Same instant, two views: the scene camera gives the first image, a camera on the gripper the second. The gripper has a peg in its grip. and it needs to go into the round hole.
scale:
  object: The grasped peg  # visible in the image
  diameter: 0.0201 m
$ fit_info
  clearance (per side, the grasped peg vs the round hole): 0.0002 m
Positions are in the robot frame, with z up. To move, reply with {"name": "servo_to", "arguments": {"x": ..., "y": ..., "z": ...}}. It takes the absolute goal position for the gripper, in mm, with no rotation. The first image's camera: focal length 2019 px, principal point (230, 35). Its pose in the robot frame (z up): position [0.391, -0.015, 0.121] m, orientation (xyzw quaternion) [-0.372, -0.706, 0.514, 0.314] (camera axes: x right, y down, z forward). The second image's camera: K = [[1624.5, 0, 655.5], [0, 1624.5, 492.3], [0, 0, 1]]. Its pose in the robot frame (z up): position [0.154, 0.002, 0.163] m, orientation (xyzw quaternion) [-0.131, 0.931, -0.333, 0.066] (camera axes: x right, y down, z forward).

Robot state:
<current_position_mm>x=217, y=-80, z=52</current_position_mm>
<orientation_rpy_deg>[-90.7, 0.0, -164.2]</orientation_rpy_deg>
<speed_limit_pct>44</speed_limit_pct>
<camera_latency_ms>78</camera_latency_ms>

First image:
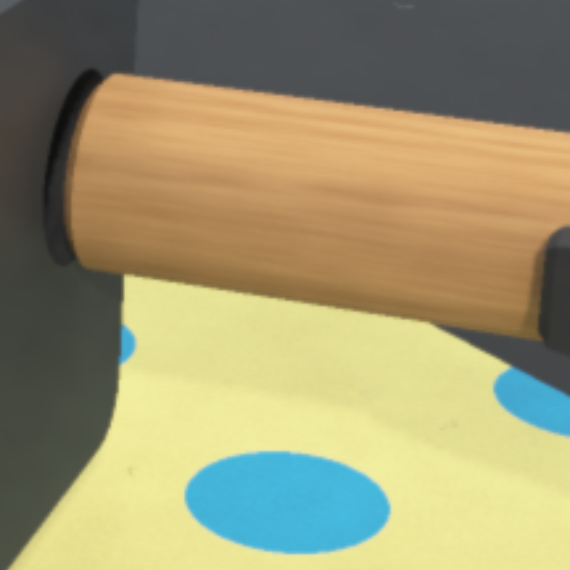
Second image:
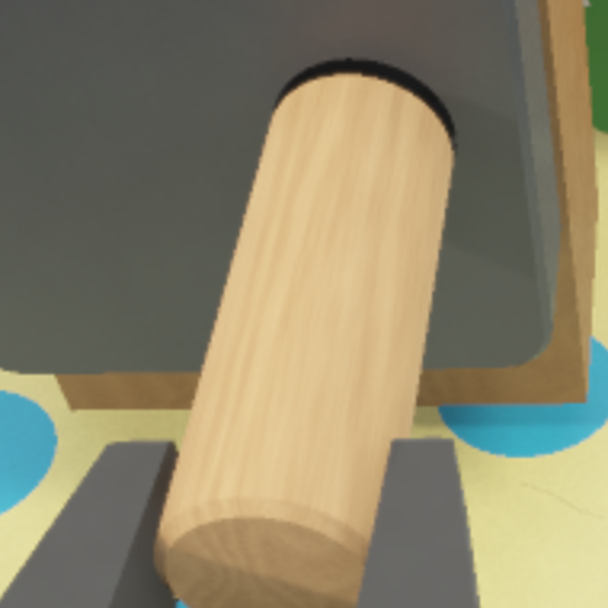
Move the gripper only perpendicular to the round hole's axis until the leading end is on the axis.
{"name": "servo_to", "arguments": {"x": 217, "y": -80, "z": 52}}
